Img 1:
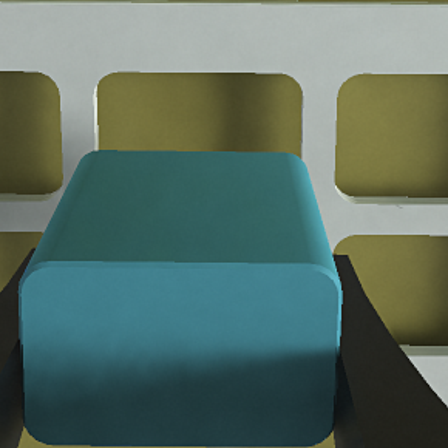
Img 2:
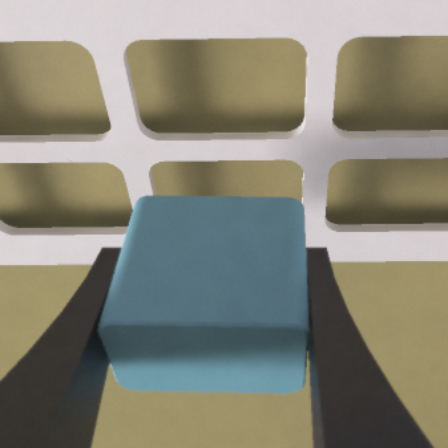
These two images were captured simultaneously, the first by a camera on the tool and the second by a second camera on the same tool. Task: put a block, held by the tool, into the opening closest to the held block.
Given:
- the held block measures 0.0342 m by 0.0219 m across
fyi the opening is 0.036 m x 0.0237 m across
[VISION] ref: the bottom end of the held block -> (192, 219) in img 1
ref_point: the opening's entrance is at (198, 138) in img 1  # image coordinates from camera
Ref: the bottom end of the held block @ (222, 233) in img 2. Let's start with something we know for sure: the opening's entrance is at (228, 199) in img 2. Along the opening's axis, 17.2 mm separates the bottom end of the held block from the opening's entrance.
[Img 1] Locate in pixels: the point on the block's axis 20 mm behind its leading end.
(185, 300)

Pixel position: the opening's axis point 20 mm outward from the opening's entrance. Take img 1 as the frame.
(191, 191)

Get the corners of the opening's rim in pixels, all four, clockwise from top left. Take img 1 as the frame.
(92, 71), (303, 73), (301, 203), (96, 202)

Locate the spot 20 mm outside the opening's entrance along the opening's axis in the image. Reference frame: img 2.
(223, 261)

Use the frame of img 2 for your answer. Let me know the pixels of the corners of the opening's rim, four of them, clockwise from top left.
(145, 161), (304, 159), (301, 232), (161, 234)

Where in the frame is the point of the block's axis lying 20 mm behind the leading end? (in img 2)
(212, 311)

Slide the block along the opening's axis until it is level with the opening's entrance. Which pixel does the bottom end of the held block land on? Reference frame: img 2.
(226, 180)

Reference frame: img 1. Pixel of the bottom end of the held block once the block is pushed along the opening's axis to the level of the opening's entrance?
(198, 170)

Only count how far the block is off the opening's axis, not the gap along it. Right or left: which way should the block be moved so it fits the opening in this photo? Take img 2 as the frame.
right

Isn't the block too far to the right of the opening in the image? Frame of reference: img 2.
No

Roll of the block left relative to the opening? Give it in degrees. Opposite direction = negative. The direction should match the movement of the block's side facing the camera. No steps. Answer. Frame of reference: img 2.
-1

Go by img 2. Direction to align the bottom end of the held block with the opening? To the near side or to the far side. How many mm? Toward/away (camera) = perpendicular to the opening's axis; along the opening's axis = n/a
5.8 mm to the far side

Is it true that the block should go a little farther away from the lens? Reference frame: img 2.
Yes

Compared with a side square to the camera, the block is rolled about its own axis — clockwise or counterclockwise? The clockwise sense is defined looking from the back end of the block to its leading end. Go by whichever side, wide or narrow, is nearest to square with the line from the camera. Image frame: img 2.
Counterclockwise
